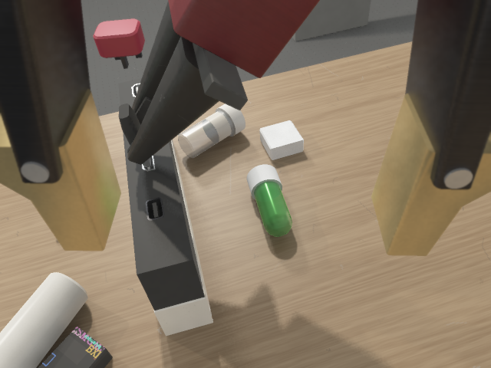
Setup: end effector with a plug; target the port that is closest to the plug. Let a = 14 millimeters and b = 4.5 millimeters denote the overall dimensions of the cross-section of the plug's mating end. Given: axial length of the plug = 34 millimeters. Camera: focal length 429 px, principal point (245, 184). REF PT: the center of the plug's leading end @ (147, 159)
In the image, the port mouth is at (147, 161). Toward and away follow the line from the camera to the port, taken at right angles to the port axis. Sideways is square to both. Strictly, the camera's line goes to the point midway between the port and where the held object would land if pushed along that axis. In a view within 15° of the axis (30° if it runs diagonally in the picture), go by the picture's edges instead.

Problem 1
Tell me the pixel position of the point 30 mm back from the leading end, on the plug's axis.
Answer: (126, 116)
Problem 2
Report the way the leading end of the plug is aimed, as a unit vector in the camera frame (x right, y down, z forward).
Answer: [0.18, 0.68, 0.71]
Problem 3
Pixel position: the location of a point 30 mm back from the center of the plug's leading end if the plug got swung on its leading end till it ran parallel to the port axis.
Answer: (132, 116)
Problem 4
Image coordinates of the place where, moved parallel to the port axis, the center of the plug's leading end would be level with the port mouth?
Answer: (147, 161)
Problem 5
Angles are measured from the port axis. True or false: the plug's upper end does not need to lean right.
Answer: false
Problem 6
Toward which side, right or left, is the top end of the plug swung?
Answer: left
